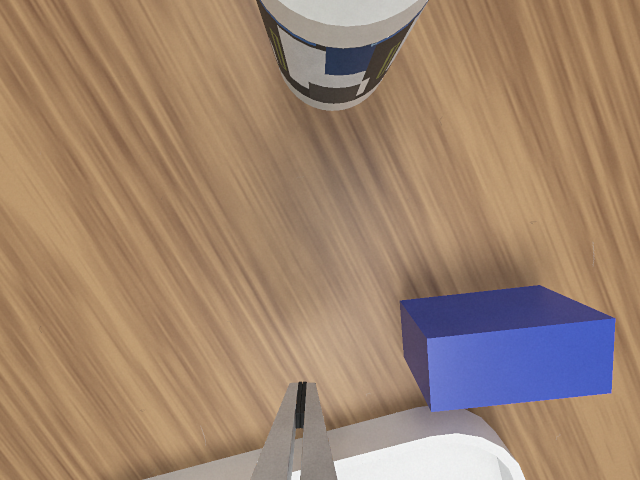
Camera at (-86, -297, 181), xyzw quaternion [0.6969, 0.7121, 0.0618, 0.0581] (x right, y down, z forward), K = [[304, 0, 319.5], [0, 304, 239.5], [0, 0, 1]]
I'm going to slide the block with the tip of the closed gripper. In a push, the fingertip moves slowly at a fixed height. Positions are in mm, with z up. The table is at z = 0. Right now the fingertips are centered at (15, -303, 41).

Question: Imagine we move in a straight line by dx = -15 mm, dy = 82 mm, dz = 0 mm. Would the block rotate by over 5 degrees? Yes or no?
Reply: No

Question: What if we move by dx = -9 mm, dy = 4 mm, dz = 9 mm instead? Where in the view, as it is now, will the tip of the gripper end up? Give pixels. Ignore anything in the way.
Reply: (310, 382)
